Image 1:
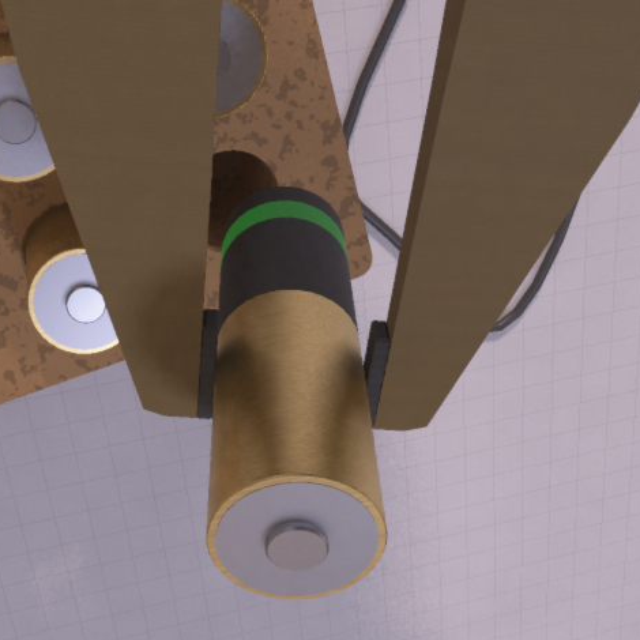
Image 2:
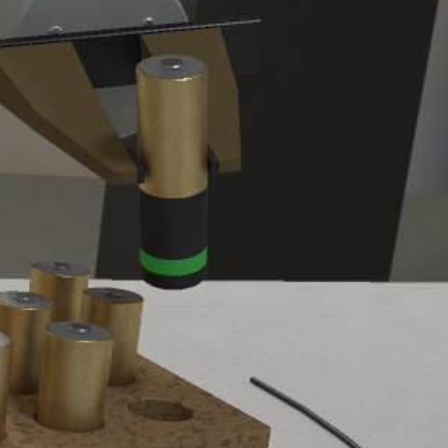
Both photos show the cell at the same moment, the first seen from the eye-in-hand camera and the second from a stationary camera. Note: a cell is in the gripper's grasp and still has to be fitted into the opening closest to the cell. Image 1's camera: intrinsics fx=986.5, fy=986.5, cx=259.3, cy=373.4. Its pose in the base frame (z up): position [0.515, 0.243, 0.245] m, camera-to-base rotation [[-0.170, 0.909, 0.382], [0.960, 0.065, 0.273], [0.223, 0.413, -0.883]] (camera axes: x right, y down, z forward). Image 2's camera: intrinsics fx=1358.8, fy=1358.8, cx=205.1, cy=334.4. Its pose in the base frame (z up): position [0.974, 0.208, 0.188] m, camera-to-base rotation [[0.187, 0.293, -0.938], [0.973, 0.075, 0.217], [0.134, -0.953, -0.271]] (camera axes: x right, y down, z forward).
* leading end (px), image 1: (283, 240)
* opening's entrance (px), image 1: (231, 201)
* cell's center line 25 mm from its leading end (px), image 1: (286, 322)
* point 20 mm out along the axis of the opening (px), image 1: (251, 227)
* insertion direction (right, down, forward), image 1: [-0.22, -0.41, 0.88]
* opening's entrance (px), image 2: (160, 409)
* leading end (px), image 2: (173, 274)
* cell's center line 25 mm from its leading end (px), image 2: (173, 204)
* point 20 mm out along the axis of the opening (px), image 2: (168, 350)
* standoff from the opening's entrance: 44.1 mm
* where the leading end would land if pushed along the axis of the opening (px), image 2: (156, 404)
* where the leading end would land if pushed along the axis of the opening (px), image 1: (232, 179)
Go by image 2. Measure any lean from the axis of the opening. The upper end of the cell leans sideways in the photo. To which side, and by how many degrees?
Left, 7°
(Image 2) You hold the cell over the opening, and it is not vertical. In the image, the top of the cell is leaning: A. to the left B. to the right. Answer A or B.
A
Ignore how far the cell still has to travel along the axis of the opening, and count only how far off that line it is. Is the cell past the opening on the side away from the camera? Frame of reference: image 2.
Yes
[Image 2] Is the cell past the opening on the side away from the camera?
Yes
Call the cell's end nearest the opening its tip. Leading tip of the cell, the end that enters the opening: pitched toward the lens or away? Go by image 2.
Away
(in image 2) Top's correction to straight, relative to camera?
16° away from the camera.
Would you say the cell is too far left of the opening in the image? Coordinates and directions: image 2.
Yes
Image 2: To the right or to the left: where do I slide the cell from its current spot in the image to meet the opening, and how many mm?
To the right, 1.5 mm
